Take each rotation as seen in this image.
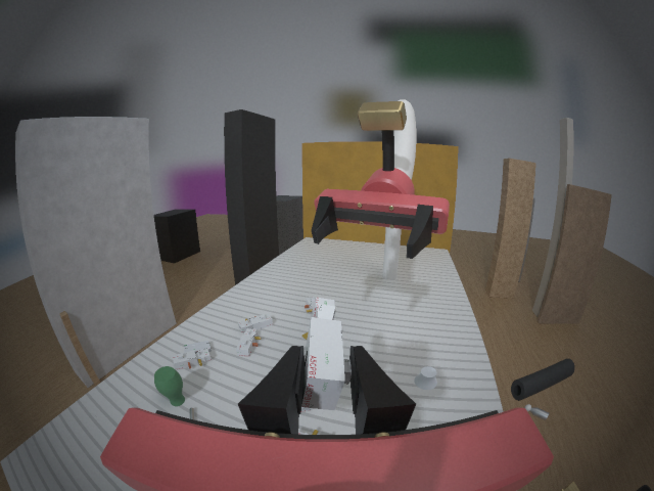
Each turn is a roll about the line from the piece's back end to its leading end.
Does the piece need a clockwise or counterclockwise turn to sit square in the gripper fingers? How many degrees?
counterclockwise, 10.1 degrees
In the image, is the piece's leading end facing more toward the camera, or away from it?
away
